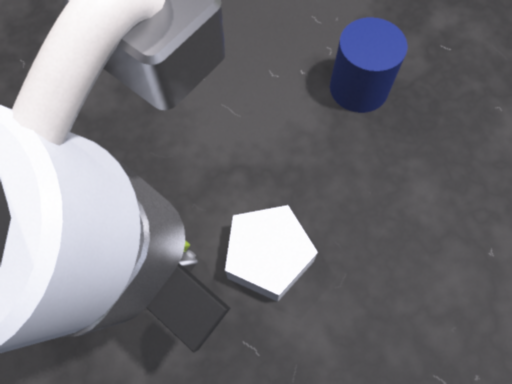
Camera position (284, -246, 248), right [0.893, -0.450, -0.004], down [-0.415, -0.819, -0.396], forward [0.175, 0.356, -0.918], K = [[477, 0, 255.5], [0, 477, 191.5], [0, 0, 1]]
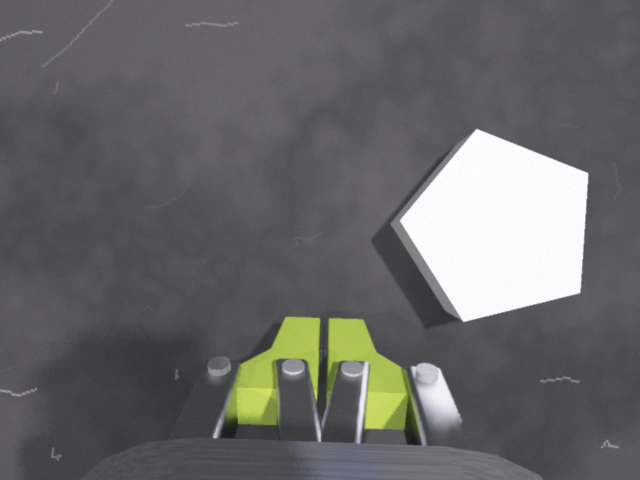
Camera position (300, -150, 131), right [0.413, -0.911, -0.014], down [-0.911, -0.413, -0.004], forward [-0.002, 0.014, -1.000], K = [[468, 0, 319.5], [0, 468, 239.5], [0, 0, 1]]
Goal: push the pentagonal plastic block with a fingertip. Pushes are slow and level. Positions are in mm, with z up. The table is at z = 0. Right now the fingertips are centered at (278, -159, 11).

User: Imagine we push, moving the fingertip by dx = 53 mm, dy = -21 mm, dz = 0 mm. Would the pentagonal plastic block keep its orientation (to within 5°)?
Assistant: No
